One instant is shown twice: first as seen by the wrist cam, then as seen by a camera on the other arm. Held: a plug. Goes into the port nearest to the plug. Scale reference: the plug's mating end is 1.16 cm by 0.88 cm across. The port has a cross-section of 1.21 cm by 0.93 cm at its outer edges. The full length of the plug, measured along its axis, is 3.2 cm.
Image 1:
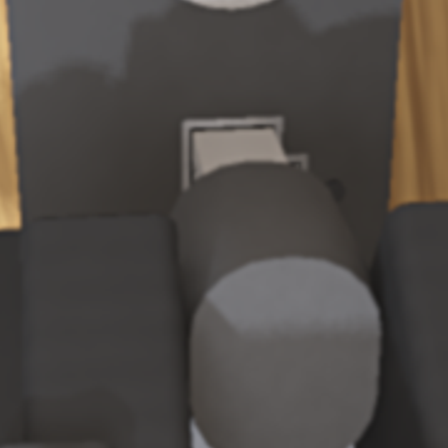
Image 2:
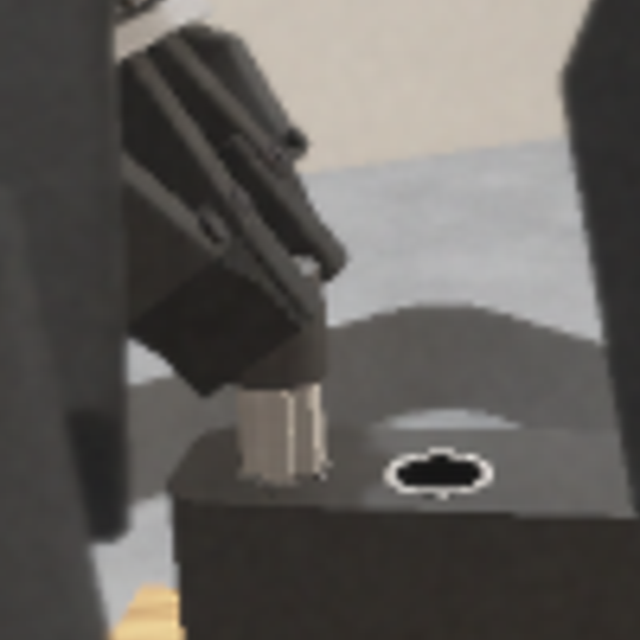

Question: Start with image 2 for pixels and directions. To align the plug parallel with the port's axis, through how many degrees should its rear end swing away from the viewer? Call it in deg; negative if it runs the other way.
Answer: 0
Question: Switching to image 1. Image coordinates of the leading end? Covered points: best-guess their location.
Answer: x=231, y=195
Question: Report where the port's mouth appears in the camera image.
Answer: x=231, y=194
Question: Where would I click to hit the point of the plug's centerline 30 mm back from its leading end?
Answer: x=279, y=353
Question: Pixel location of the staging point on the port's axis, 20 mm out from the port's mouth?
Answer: x=260, y=290
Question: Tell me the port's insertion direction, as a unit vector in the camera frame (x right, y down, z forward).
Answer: [-0.01, -0.44, 0.90]
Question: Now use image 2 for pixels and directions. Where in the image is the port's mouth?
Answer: x=284, y=469
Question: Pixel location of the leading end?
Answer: x=284, y=468
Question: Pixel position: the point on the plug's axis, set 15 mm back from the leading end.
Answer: x=276, y=375
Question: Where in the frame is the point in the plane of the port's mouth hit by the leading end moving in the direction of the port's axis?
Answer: x=284, y=469
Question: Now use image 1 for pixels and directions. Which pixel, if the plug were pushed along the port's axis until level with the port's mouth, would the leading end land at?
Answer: x=231, y=194
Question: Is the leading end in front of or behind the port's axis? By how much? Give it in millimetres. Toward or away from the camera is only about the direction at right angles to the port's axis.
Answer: 0.0 mm
